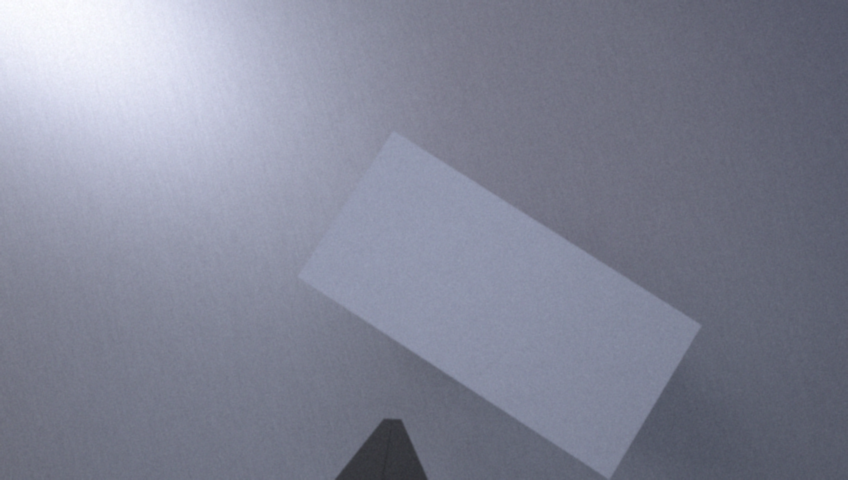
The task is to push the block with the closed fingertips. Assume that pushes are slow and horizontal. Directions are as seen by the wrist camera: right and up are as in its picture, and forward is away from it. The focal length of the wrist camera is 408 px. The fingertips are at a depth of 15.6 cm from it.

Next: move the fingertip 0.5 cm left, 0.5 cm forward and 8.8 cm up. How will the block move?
It slides, and turns clockwise by about 35° (seen from above).
